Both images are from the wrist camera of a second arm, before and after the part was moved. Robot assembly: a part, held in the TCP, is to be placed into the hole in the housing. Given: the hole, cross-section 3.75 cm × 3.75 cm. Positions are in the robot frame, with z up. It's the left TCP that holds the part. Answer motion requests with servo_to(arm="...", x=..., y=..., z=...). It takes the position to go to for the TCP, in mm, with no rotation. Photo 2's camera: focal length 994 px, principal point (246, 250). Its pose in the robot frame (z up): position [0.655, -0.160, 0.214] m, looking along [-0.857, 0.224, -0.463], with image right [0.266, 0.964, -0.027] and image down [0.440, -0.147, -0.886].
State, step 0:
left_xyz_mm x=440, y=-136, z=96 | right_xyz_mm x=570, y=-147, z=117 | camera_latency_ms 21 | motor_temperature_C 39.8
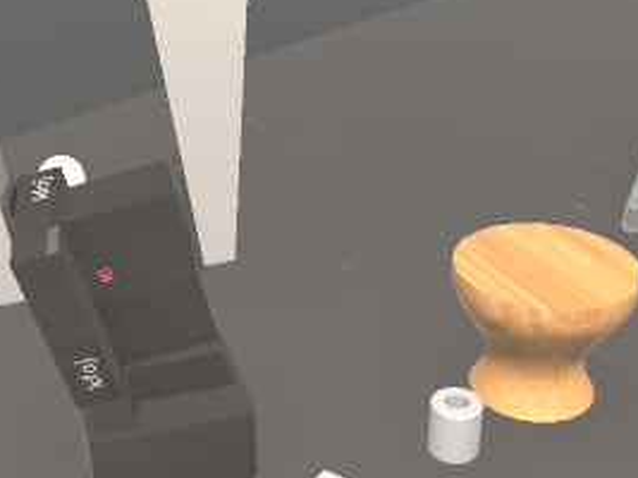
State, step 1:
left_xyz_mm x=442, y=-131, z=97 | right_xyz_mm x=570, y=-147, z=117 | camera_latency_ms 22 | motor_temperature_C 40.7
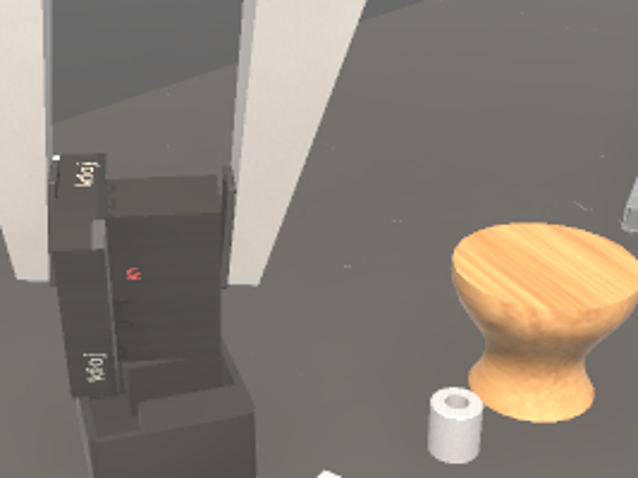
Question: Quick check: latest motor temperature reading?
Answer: 40.7 C

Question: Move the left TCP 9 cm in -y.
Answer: servo_to(arm="left", x=442, y=-221, z=97)

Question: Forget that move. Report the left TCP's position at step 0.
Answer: x=440, y=-136, z=96

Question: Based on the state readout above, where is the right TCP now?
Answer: x=570, y=-147, z=117

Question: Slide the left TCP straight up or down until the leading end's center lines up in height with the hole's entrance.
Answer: servo_to(arm="left", x=442, y=-131, z=85)
